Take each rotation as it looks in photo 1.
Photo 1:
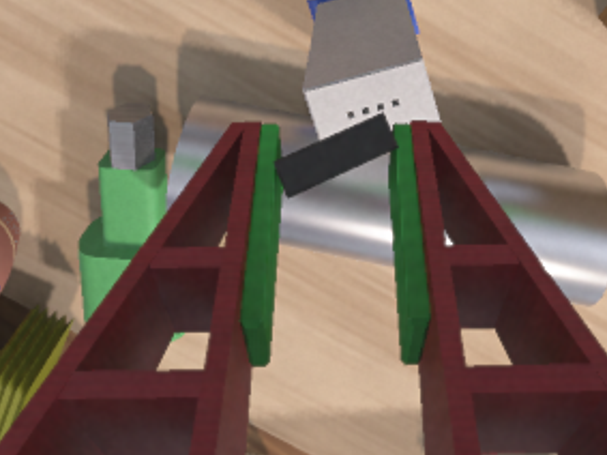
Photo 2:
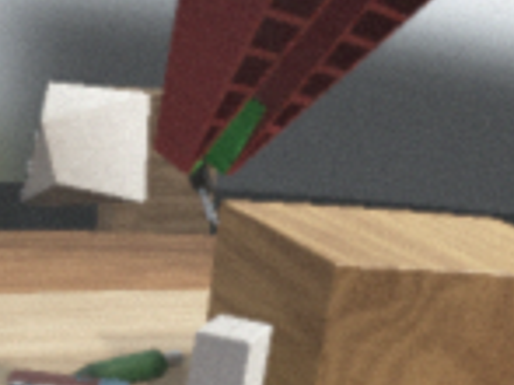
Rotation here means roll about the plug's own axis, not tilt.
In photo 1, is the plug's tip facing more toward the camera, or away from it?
Away

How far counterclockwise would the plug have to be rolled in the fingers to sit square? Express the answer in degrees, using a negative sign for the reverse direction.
-23

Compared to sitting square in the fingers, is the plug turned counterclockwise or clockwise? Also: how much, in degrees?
Counterclockwise, 23°
